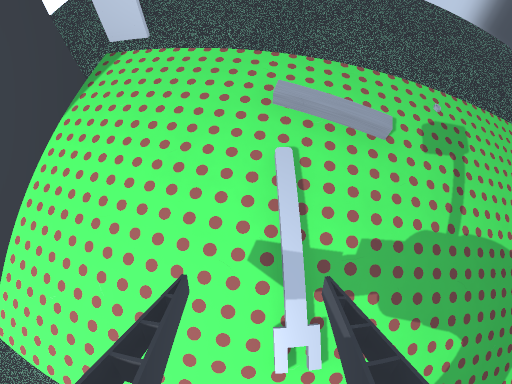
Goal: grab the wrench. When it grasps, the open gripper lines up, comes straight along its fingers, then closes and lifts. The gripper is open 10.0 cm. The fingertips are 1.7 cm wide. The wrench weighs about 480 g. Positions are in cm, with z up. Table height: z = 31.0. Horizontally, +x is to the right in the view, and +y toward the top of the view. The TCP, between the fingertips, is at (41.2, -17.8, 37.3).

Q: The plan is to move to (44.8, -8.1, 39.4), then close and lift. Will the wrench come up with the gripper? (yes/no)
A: no
